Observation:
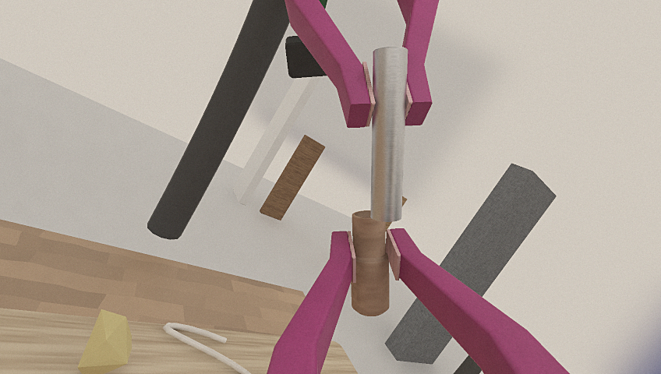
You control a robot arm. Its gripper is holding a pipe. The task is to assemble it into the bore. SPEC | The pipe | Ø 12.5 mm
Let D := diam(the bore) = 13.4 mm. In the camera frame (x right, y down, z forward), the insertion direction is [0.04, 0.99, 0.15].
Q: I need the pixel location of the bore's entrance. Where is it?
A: [368, 213]
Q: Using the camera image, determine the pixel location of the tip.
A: [385, 216]
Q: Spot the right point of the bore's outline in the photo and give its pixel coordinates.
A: [382, 213]
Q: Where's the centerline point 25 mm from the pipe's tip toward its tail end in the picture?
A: [387, 155]
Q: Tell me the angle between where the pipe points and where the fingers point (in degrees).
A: 41
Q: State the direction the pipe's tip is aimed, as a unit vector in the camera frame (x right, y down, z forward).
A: [0.01, 0.98, 0.22]
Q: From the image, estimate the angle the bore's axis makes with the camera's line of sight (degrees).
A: 76
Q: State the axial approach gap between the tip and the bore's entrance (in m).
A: 0.0039
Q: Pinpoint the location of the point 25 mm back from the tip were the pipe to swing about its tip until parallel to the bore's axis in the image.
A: [385, 155]
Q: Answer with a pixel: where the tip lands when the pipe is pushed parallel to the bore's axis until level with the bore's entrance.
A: [386, 226]
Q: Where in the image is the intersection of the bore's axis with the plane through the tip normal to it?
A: [368, 205]
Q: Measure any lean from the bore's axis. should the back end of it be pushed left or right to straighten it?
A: left
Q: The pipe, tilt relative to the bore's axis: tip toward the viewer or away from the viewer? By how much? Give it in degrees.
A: 4 deg away
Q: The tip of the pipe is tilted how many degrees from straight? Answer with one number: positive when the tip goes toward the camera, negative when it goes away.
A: -4°
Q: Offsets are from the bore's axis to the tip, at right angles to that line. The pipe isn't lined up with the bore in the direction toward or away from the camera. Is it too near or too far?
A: Too near
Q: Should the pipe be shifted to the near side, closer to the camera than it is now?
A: No
